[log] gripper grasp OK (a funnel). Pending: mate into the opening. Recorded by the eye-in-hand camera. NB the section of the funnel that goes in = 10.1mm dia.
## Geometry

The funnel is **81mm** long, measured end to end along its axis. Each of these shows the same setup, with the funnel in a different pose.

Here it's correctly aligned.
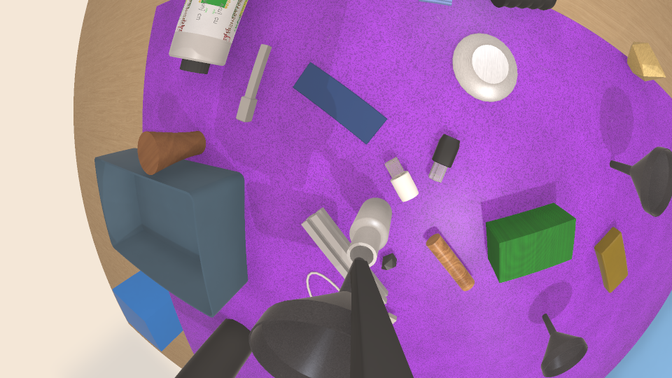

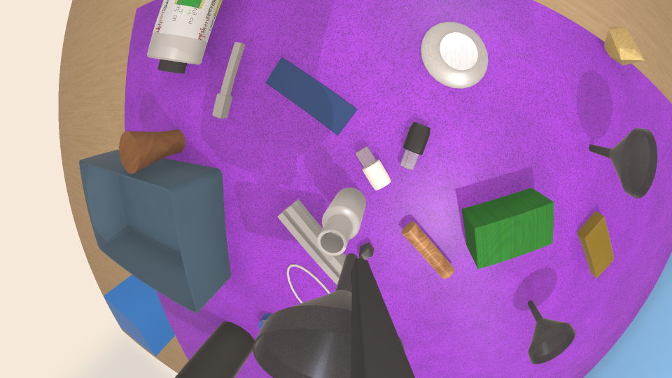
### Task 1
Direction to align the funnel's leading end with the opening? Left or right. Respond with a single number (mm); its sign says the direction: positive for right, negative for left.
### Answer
-15.7
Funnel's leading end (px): (351, 258)
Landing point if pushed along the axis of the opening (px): (354, 250)
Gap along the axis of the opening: 10.2 mm

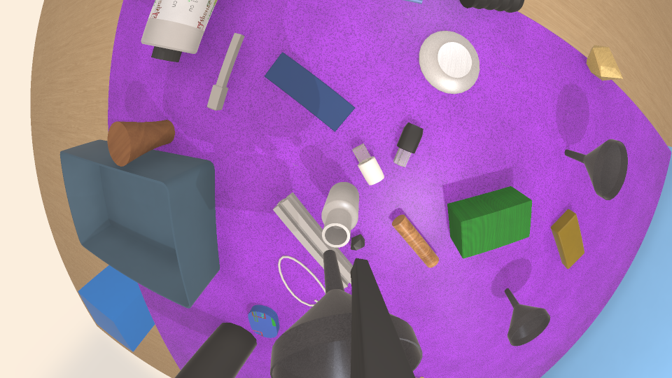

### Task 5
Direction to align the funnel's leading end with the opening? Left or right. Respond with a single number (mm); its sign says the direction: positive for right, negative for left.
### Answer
1.5
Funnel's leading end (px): (329, 254)
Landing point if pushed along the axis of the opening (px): (333, 235)
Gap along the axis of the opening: 24.5 mm

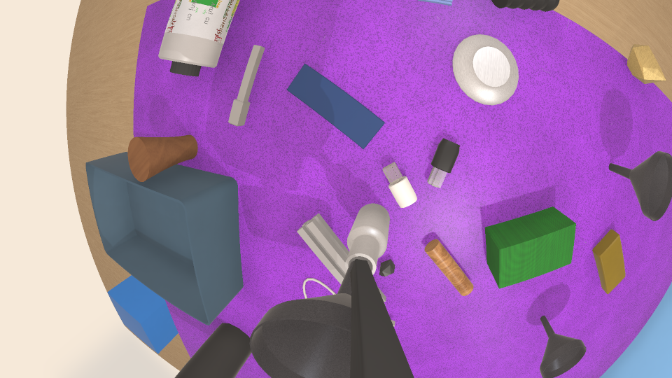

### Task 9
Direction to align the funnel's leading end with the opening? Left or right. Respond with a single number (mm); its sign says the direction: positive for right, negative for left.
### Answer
3.1
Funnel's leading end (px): (355, 266)
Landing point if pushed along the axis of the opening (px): (355, 265)
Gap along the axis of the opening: 1.1 mm
